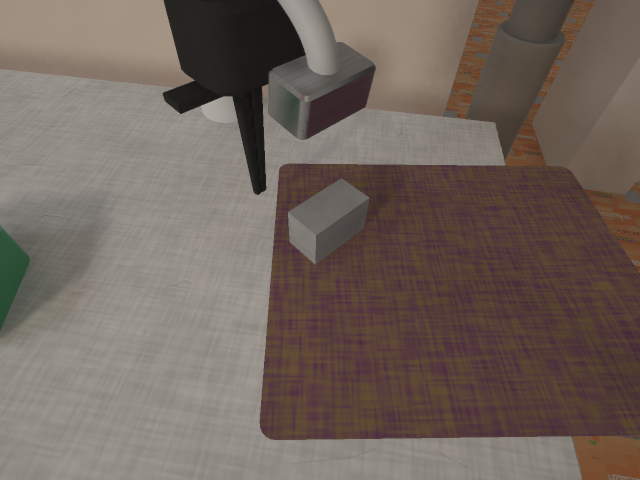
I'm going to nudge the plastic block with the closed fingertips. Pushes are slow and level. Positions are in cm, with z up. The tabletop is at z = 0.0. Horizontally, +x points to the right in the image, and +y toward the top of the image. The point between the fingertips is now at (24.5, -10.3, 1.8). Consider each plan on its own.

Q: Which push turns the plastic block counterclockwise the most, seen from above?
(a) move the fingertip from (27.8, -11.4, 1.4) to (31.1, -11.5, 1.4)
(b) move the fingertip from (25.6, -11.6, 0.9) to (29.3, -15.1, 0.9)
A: (b)
